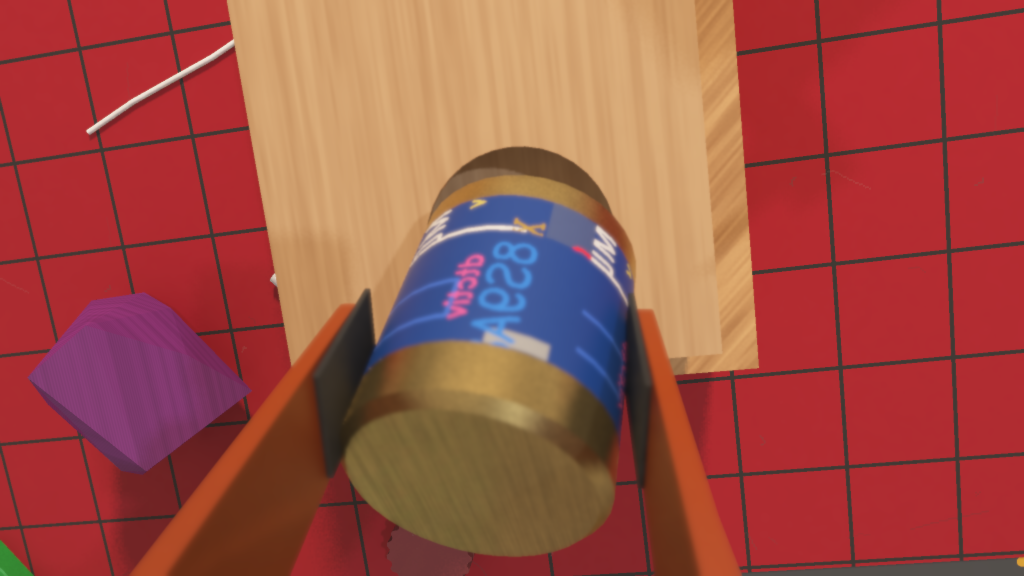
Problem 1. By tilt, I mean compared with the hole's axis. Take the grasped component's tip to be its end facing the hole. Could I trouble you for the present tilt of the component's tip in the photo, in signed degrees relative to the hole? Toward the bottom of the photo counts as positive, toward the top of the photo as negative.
-33°
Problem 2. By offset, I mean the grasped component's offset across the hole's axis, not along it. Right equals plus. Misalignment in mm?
4 mm
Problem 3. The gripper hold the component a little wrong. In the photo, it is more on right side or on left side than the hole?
Right side
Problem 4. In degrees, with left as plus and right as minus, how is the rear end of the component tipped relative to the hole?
+5°
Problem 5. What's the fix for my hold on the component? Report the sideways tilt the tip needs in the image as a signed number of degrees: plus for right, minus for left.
-5°
